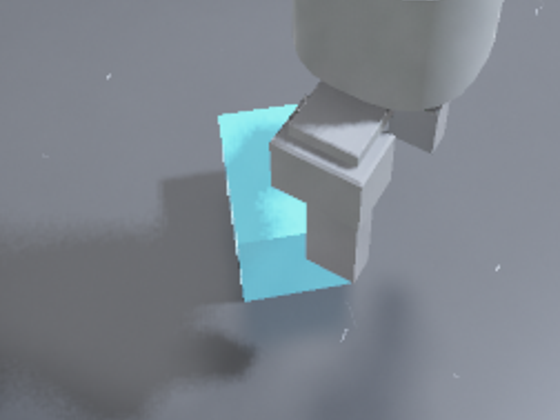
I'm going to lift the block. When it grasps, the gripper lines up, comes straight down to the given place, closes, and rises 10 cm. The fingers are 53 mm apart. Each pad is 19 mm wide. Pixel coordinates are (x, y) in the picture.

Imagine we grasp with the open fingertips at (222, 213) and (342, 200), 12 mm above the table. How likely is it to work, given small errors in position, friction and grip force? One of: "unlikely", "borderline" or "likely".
likely
